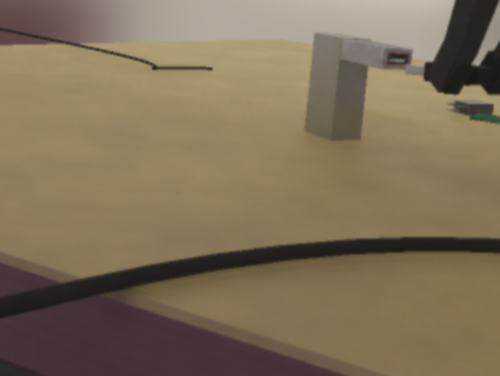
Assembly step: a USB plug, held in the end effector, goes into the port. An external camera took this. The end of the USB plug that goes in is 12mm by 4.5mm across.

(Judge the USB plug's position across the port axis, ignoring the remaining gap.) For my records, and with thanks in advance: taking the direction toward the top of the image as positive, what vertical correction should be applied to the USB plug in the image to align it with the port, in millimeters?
+3.4 mm

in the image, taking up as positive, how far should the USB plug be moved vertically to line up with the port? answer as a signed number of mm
+3.4 mm

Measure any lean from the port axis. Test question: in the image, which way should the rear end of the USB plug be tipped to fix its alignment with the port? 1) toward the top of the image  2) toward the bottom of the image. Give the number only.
2

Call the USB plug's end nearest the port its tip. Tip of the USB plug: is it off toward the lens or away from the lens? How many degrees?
Toward the lens, 14.3°
